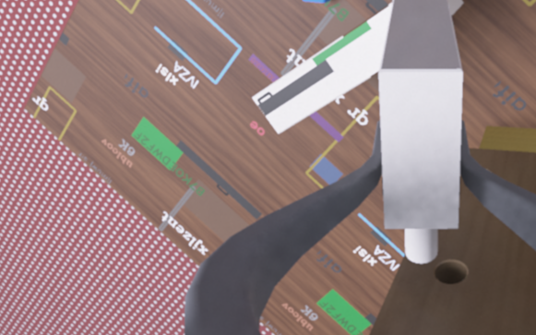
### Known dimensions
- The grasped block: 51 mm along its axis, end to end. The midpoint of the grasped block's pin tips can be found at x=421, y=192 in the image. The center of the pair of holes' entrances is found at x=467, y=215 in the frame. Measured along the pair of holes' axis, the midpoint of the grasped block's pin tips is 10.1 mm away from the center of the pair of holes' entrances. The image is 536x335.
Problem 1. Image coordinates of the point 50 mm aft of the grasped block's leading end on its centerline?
x=420, y=19

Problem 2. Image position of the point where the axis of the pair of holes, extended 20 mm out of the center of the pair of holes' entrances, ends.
x=465, y=153

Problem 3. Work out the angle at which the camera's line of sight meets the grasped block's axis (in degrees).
54°

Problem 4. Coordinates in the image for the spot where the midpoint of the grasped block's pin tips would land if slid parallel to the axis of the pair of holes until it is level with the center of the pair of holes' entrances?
x=423, y=223

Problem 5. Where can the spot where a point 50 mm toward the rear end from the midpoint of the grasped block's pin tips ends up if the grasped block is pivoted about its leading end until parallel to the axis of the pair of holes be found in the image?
x=409, y=15

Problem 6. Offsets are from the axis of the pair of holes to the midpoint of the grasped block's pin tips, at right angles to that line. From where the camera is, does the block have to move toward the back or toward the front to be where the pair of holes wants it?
back

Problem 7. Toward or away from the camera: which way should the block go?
Away from the camera

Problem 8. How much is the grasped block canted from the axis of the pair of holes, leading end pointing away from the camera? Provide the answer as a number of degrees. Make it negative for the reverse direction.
4

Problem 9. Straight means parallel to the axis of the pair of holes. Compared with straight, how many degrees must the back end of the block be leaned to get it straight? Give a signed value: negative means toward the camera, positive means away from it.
+4°

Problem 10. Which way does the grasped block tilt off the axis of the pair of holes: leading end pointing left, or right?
Left

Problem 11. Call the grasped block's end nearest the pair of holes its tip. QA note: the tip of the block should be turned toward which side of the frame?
Right

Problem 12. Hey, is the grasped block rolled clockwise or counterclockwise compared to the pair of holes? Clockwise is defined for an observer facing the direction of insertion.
Counterclockwise

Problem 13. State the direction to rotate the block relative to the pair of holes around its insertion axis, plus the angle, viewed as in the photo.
clockwise, 15°
